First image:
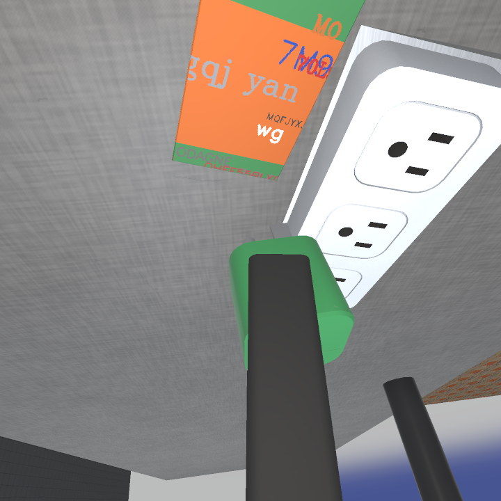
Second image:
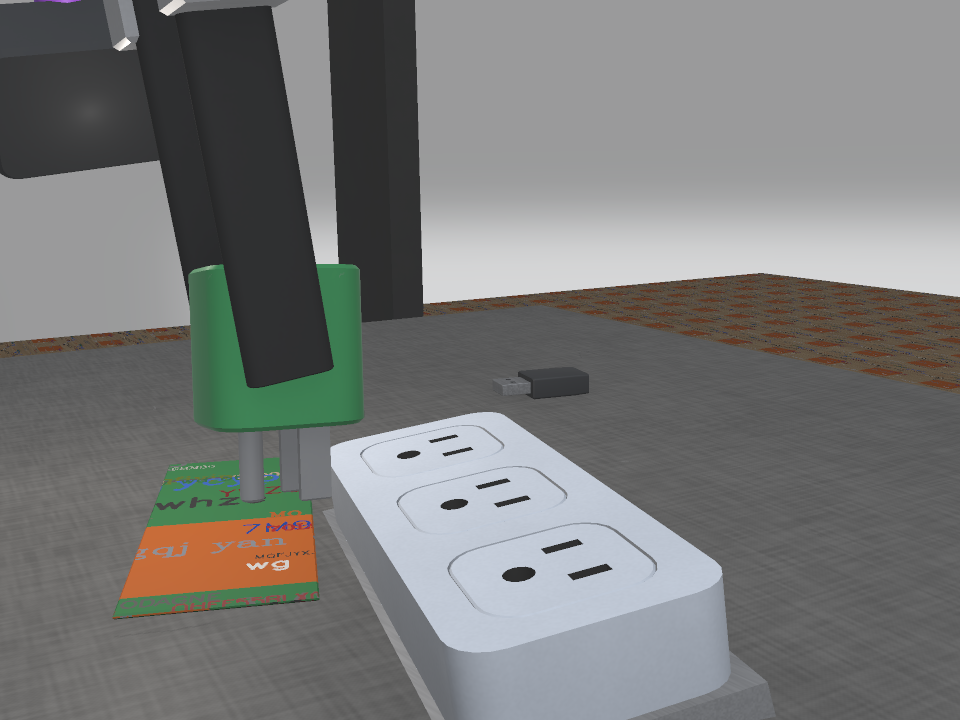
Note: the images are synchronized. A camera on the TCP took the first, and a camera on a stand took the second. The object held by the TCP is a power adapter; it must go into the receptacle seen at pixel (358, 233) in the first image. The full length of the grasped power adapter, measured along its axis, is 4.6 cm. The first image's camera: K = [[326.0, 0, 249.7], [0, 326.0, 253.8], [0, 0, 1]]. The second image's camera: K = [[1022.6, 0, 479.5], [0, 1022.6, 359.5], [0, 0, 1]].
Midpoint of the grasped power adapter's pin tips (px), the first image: [263, 239]
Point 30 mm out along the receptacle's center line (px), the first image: [375, 295]
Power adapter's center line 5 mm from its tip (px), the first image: [266, 248]
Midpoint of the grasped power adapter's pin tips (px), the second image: [281, 497]
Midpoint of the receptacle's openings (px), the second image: [480, 497]
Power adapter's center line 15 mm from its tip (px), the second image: [278, 423]
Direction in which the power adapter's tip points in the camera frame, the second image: [0.03, 1.00, 0.04]
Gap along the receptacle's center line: 10 mm
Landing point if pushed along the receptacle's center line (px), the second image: [290, 544]
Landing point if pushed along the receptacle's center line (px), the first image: [263, 219]
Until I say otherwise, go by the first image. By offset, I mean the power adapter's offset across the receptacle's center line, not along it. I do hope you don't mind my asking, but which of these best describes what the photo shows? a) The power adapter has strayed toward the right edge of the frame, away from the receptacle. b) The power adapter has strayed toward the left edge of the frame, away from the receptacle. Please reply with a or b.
b
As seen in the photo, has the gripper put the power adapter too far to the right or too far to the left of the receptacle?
It has put it too far to the left.
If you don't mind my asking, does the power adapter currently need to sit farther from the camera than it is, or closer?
farther
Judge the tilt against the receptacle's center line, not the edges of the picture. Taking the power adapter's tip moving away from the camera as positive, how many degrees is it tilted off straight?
4°
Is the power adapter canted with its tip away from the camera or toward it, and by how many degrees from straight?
Tip away from the camera, 4°
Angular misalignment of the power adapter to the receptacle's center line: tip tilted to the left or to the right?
Left
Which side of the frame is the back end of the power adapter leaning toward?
Right
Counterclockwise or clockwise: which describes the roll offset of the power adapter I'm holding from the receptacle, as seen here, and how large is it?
Counterclockwise, 10°.
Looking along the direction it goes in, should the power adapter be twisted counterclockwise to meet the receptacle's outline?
No.
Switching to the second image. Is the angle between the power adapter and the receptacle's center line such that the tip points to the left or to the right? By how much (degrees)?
8° left
